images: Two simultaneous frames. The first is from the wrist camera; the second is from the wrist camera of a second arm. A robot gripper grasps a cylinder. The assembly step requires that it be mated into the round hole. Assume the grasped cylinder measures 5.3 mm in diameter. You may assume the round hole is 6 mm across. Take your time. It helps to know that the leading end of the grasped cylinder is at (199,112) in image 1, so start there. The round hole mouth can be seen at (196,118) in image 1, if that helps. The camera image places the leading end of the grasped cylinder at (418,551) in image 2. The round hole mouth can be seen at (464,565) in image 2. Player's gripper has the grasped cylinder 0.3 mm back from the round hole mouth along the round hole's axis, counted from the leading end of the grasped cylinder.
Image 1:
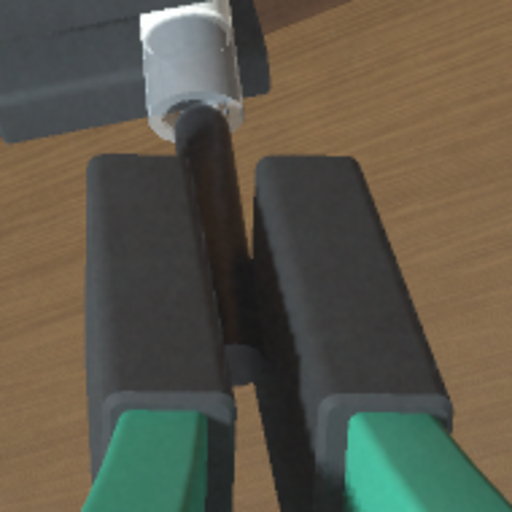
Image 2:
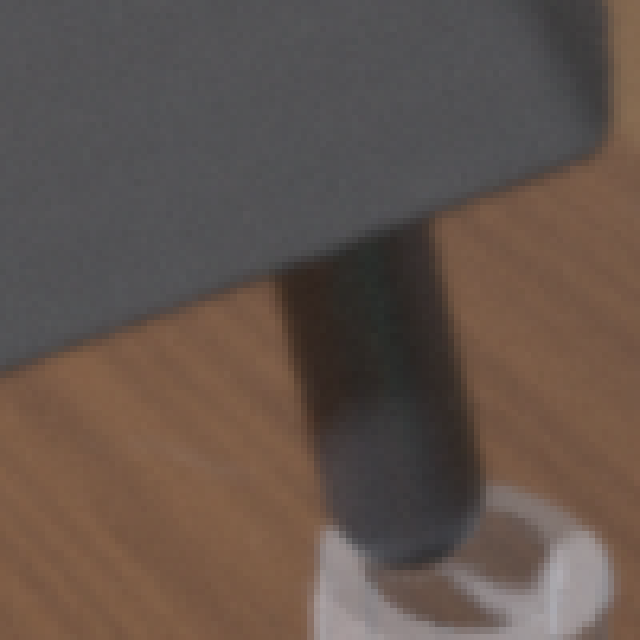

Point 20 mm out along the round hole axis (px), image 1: (218,322)
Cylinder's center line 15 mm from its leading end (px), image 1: (216,240)
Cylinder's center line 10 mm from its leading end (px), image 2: (359,280)
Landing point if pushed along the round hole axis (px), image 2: (418,558)
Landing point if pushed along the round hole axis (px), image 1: (199,109)
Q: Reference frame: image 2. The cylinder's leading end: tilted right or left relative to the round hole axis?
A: Right
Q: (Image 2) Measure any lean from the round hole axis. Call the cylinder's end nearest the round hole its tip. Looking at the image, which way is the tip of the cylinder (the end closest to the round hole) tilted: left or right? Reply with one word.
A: right
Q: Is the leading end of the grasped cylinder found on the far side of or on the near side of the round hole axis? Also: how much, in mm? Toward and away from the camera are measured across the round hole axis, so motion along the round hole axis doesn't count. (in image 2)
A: Far side, 0.2 mm
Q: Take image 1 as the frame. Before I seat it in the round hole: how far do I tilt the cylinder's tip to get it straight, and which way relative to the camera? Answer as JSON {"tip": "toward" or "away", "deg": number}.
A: {"tip": "toward", "deg": 12.0}
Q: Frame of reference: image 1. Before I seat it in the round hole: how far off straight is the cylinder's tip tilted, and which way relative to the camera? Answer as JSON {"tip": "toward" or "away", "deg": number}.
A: {"tip": "away", "deg": 12.0}
